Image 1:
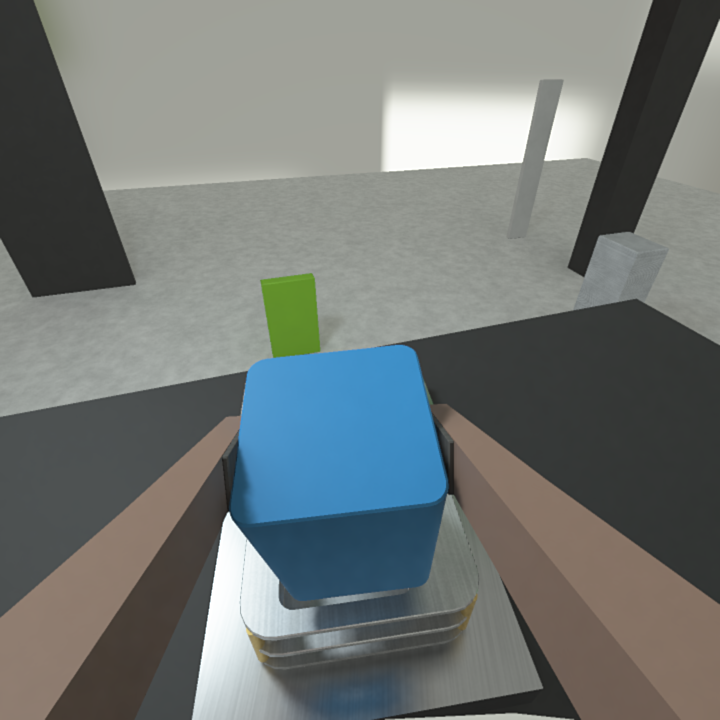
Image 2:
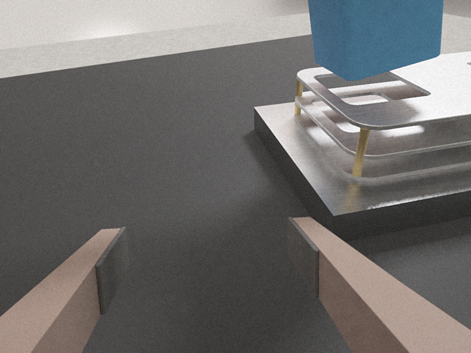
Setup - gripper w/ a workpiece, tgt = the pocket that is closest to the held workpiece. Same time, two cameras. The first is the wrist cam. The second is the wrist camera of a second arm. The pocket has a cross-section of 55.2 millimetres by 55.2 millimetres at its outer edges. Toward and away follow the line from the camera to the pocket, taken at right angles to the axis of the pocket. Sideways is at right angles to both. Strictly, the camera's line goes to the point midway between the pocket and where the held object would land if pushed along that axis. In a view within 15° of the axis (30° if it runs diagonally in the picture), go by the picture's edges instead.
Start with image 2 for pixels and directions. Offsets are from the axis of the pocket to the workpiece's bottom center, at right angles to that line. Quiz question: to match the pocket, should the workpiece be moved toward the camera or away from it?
Away from it
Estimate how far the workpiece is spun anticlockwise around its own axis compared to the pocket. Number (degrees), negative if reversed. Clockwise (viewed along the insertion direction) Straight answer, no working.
-2.6
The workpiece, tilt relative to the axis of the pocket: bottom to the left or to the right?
Right
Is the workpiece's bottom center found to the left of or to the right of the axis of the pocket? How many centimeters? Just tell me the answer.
0.07 cm left
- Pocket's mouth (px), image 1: (342, 536)
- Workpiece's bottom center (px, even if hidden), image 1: (355, 521)
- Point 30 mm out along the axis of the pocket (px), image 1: (340, 496)
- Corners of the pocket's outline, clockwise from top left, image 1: (282, 491), (391, 478), (416, 591), (277, 612)
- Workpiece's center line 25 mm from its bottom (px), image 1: (350, 496)
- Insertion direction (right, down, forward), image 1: [-0.01, 0.80, 0.60]
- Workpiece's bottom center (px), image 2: (371, 59)
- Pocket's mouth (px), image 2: (368, 84)
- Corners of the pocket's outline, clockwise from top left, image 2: (310, 75), (382, 67), (436, 94), (350, 105)
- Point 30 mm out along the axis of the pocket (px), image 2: (377, 35)
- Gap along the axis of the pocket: 1.79 cm
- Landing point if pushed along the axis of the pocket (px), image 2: (366, 88)
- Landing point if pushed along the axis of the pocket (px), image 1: (355, 544)
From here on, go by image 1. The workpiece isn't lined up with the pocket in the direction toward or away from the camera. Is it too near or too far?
Too near
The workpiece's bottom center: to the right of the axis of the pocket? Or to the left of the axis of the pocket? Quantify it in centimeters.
0.58 cm right
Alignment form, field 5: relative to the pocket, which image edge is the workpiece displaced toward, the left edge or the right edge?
Right edge
